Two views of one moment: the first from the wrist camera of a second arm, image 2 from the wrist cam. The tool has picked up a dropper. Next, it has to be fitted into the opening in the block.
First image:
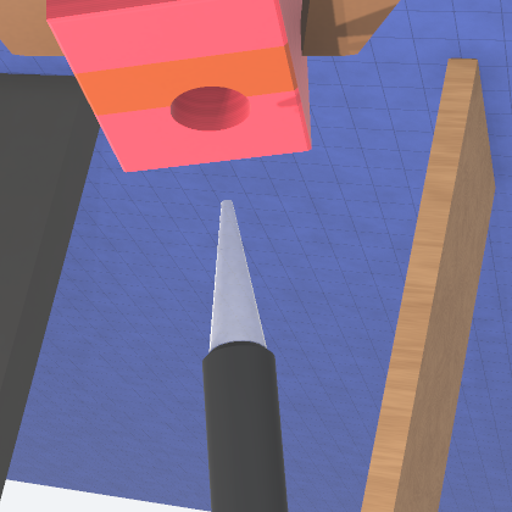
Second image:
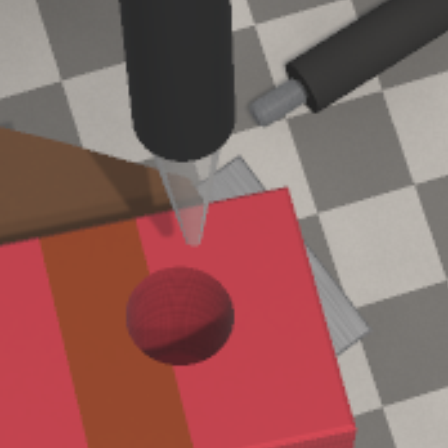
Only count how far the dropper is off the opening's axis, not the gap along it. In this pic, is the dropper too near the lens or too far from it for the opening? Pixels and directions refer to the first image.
Too far
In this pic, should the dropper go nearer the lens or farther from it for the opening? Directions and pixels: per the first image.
Nearer
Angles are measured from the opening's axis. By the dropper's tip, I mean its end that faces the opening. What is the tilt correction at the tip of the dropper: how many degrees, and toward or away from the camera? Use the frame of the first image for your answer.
3° toward the camera
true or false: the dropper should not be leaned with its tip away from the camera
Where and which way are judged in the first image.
true
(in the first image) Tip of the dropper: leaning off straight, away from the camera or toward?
Away
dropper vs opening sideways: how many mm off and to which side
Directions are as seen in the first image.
1.7 mm, right
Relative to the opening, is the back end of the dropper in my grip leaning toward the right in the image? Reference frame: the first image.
Yes
